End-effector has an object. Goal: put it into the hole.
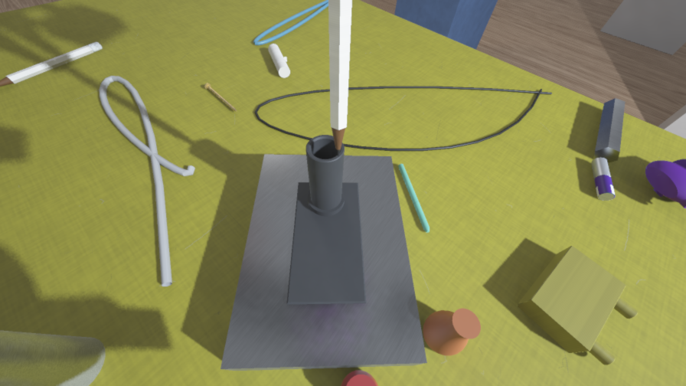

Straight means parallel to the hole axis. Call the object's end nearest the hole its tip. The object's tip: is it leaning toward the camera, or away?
toward
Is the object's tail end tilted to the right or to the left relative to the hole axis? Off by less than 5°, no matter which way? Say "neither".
neither
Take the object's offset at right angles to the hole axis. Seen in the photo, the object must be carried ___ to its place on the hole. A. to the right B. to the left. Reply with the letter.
B
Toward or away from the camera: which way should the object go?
Away from the camera
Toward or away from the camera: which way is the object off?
Toward the camera
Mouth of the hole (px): (325, 147)
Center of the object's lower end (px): (338, 155)
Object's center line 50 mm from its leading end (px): (339, 54)
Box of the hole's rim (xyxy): [310, 137, 339, 158]
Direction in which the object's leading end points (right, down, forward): [-0.03, 0.59, 0.80]
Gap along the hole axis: 0.6 mm
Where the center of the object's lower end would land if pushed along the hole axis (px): (338, 156)
